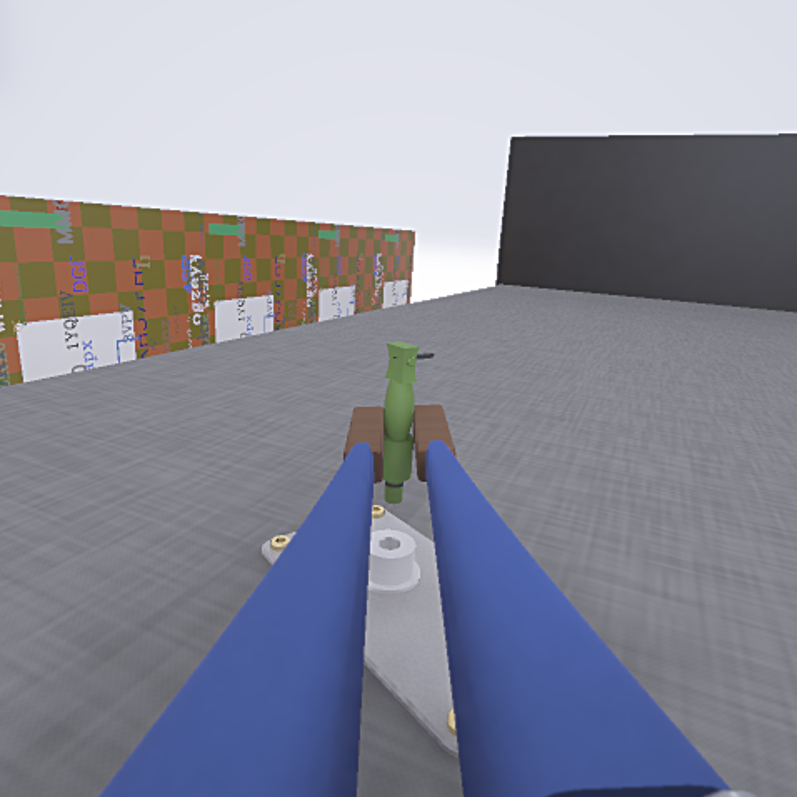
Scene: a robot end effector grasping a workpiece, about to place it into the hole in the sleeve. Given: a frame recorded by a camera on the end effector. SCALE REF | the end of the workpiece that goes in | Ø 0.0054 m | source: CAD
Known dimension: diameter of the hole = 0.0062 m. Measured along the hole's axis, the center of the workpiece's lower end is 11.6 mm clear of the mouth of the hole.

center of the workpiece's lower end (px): (393, 499)
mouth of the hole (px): (389, 543)
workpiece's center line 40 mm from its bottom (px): (401, 365)
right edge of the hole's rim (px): (400, 544)
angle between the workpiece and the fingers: 90.2 deg
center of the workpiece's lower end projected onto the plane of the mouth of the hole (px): (391, 535)
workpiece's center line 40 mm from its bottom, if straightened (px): (401, 365)

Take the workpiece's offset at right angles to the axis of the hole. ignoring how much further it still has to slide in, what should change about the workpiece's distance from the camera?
make it closer

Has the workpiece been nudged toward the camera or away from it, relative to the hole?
Away from it

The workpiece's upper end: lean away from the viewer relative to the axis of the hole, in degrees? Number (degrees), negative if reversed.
0.0

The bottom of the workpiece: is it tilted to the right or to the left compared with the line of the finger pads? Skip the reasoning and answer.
left
